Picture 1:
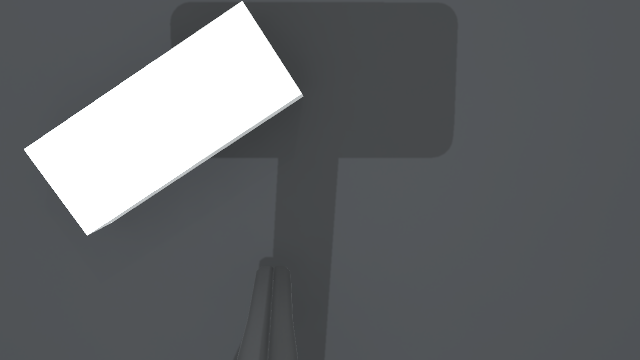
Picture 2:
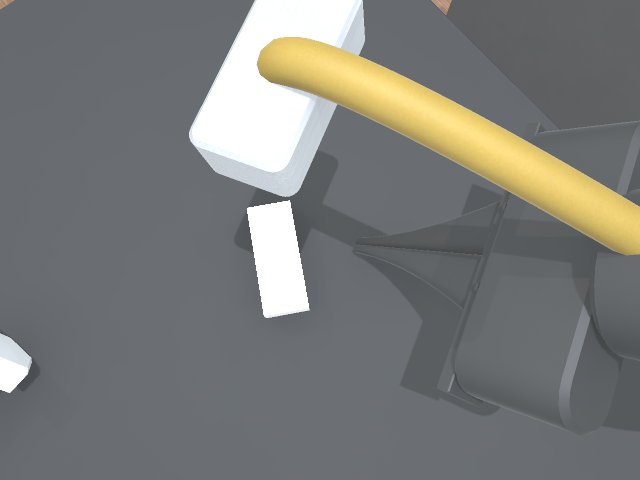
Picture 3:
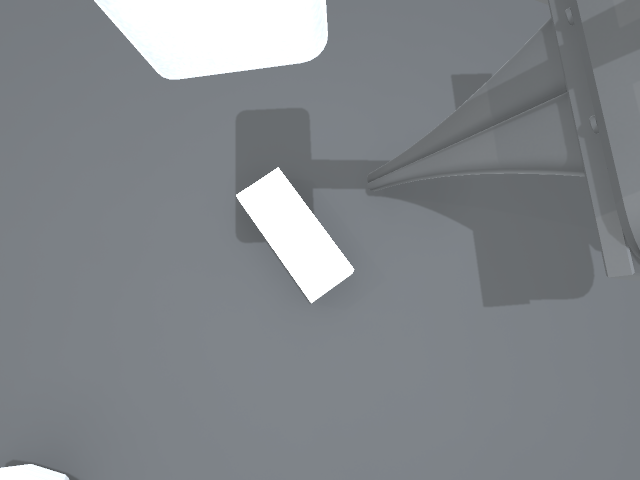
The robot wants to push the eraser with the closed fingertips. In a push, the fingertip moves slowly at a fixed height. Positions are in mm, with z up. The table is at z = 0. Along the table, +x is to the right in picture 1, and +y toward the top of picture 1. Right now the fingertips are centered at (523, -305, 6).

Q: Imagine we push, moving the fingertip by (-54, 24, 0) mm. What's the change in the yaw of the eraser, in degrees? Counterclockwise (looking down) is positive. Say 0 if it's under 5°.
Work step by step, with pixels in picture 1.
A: The push goes from (273, 269) to (45, 173).
In picture 1, it goes mostly left.
The center of mass is at (171, 121).
The push's line passes below the center of mass.
Pushing left, below the center of mass, turns it clockwise.
Answer: -25

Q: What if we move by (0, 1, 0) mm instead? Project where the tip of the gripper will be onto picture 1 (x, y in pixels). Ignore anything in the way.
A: (273, 266)

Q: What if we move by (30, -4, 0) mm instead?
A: (396, 283)
